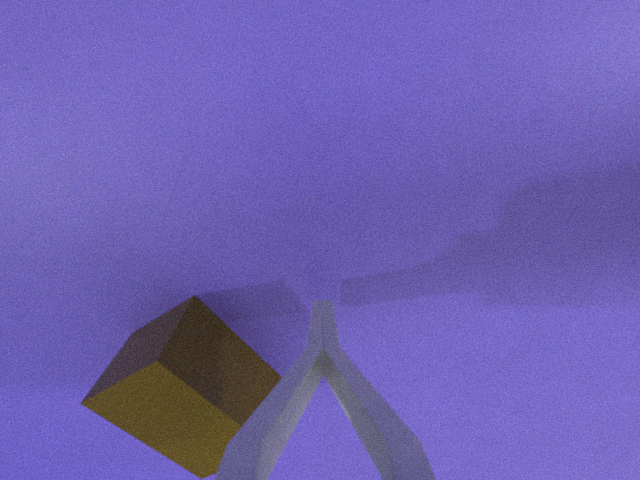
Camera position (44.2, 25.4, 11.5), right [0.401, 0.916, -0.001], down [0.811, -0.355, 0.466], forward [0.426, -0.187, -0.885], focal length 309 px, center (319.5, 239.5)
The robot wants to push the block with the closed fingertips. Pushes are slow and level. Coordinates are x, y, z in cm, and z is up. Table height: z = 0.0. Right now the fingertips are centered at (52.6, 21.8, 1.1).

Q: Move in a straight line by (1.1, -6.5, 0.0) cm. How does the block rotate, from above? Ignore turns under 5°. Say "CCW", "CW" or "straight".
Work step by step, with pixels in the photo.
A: The push goes from (322, 313) to (209, 370).
In the photo, it goes mostly left.
The center of mass is at (198, 388). Projected to the push's height, it's at (203, 374).
The push's line passes through the center of mass.
Pushing left, through the center of mass, slides it with almost no turn.
Answer: straight
